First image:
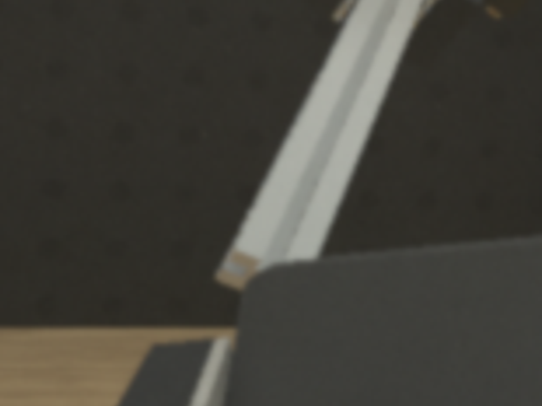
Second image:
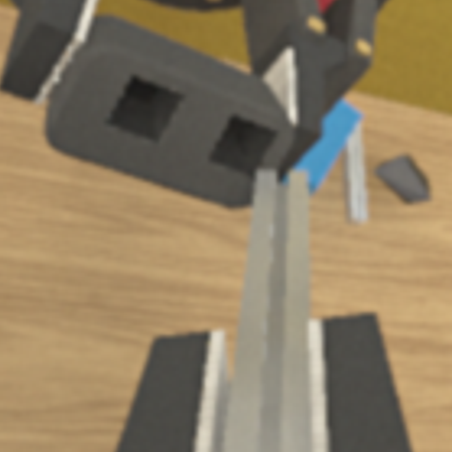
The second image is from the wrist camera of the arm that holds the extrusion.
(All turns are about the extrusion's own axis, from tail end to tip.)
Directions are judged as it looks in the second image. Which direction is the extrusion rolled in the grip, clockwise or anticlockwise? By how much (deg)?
5° clockwise
